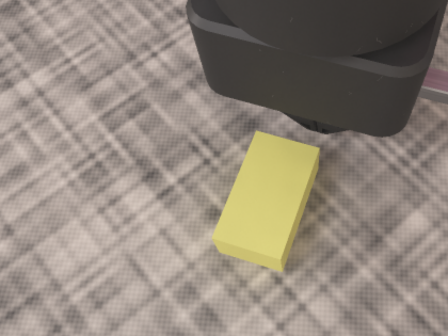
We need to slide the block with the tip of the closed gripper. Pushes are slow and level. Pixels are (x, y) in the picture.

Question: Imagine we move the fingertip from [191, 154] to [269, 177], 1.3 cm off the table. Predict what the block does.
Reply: It slides, and turns clockwise by about 25° (seen from above).

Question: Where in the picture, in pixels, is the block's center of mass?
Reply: [269, 200]
